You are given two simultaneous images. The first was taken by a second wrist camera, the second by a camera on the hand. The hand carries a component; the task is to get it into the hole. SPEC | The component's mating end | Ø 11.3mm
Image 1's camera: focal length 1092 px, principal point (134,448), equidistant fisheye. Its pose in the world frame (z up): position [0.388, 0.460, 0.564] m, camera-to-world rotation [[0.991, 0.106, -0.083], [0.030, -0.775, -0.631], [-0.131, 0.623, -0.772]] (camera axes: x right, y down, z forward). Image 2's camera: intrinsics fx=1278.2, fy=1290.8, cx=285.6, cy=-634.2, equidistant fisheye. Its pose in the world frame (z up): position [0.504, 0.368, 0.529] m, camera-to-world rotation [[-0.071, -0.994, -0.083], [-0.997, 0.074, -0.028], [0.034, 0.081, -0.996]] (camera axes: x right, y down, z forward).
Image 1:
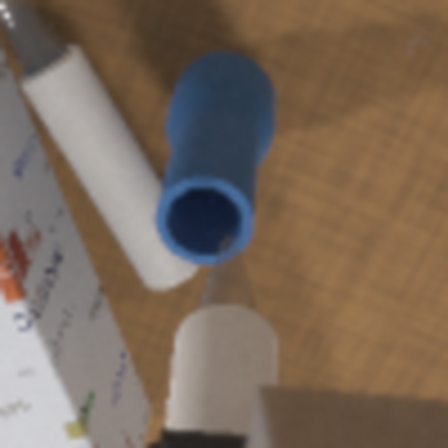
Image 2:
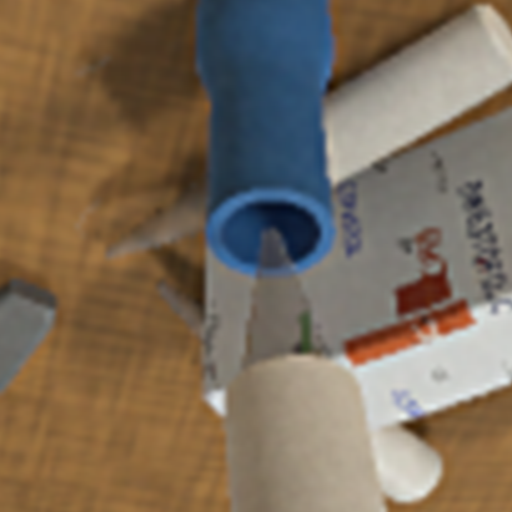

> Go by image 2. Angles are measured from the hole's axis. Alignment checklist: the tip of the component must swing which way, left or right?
right

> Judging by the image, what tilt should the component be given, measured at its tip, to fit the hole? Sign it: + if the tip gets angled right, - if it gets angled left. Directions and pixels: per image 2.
3°

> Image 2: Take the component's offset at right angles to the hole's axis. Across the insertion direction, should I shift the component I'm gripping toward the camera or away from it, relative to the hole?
I should shift it away from the camera.

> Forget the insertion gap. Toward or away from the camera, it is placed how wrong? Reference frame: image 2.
Too much toward the camera
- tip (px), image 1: (230,240)
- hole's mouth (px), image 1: (204,222)
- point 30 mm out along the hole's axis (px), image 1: (188,313)
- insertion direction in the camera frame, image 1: [0.13, -0.62, 0.77]
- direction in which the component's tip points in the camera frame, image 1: [0.09, -0.67, 0.74]
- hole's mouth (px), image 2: (270,234)
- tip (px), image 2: (270,235)
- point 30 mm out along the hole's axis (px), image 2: (277,401)
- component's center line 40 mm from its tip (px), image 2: (301,467)
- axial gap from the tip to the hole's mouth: 5 mm
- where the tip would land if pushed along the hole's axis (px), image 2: (269,208)
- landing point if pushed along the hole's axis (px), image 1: (232,225)
